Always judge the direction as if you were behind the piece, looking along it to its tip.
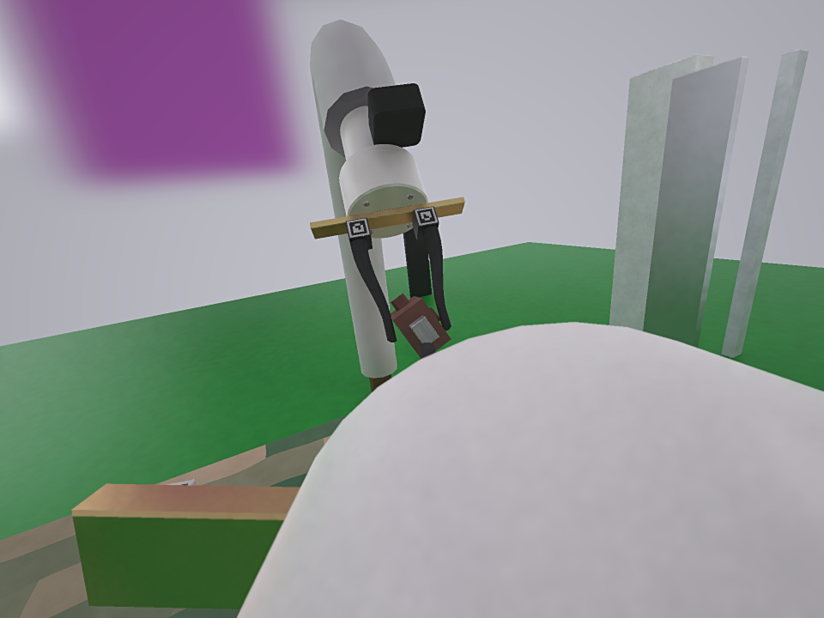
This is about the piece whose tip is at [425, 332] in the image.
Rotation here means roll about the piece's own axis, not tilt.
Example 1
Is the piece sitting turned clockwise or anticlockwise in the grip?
Clockwise
